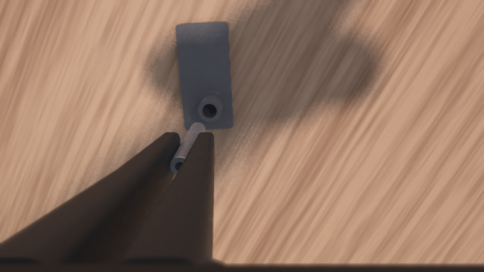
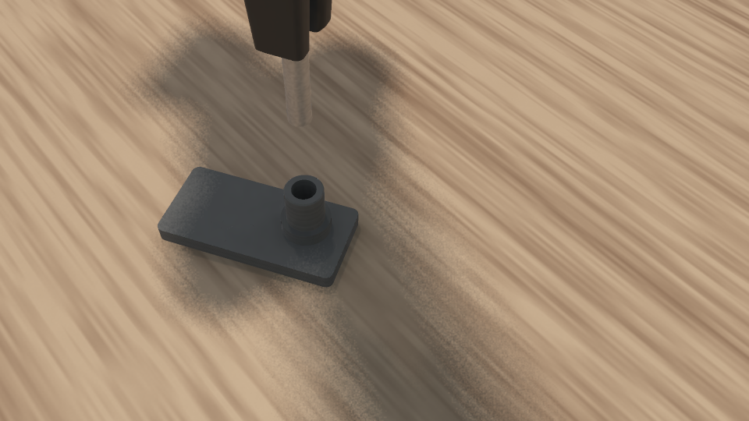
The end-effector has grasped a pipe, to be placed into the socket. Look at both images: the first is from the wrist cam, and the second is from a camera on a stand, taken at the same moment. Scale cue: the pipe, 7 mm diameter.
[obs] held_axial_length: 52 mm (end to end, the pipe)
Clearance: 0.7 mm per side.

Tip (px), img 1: (197, 129)
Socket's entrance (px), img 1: (209, 111)
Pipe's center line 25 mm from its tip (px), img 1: (190, 144)
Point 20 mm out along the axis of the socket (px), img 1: (206, 118)
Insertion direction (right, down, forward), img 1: [0.00, -0.26, 0.97]
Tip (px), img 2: (299, 118)
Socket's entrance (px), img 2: (303, 189)
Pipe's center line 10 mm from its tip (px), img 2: (297, 91)
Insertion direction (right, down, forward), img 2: [-0.03, 0.62, 0.79]
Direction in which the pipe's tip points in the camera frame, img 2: [-0.03, 0.62, 0.79]
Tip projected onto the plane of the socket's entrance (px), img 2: (306, 196)
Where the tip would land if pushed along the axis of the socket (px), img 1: (205, 114)
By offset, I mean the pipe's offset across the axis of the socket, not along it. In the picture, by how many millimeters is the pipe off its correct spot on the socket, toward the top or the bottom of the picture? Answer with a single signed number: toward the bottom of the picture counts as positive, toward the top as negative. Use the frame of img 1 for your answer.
+2 mm
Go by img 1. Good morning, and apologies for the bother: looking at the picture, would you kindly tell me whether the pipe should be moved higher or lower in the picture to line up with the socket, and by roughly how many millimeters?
Higher, by 2 mm
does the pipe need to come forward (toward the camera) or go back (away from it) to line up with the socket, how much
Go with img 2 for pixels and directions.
back, 3 mm
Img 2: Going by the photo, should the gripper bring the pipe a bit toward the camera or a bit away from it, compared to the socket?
A bit away from the camera, 3 mm.
